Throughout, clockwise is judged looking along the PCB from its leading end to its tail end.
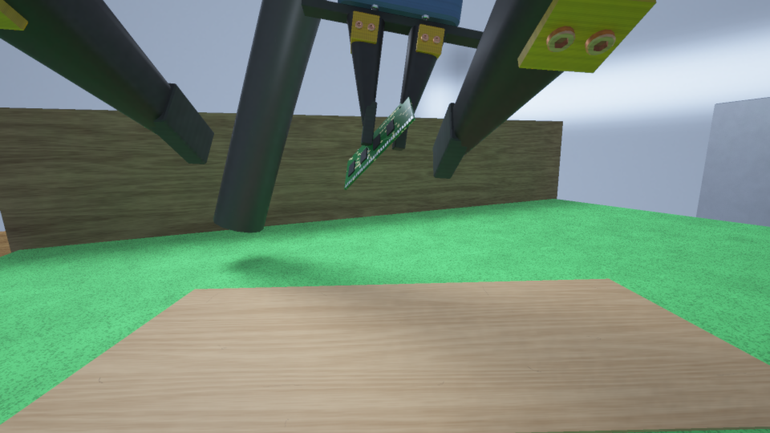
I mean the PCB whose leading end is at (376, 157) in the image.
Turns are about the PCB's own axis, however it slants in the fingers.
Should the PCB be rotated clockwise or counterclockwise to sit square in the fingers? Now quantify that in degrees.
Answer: 32 degrees counterclockwise
